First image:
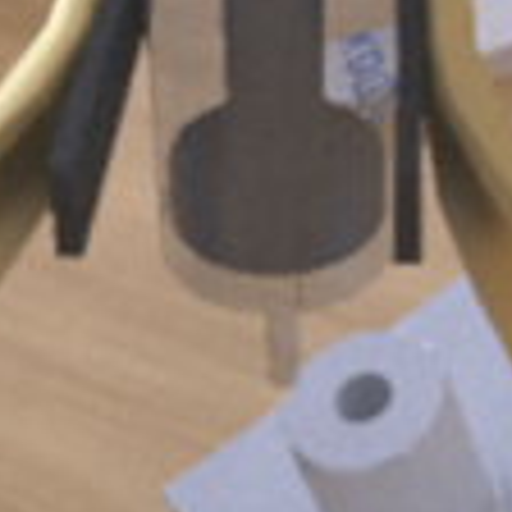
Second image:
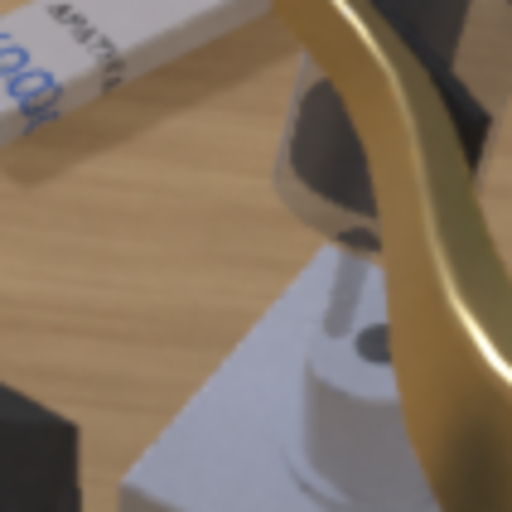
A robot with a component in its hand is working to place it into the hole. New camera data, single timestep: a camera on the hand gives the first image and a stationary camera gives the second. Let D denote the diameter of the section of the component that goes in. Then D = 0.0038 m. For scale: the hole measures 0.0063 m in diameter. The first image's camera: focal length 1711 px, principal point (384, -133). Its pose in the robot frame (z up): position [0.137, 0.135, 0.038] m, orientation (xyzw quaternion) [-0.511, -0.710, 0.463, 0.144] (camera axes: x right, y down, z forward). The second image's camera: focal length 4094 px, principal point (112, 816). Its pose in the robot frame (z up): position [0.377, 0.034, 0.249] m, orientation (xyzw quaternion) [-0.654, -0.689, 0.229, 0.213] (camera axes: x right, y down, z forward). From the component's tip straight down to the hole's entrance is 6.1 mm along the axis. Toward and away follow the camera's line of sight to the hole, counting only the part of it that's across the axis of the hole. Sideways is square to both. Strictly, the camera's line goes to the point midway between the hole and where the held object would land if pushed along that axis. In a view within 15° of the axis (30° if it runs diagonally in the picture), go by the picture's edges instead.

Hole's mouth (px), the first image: (363, 397)
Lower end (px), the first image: (283, 377)
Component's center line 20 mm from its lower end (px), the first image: (278, 219)
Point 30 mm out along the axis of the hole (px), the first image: (275, 192)
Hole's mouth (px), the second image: (382, 344)
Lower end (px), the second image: (335, 330)
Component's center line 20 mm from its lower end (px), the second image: (376, 182)
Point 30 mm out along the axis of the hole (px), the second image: (395, 156)
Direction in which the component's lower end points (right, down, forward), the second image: [-0.19, 0.74, 0.64]
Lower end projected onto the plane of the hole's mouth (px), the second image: (333, 367)
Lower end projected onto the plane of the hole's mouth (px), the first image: (301, 416)
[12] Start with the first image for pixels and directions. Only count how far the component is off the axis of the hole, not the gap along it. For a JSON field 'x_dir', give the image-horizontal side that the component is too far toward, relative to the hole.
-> left
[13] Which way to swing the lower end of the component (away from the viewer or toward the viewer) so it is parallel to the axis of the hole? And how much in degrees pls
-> Away, 1 deg
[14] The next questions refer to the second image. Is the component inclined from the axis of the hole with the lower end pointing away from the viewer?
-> No
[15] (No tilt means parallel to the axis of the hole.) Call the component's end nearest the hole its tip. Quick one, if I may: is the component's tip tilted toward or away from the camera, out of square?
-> Toward
